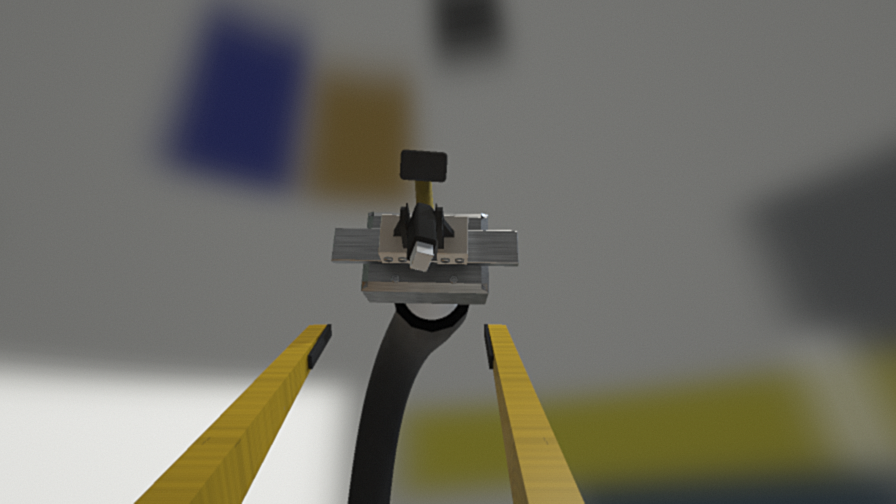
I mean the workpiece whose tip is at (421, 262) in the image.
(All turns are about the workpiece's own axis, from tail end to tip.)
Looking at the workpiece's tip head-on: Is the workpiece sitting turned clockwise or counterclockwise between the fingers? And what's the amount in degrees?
clockwise, 19°
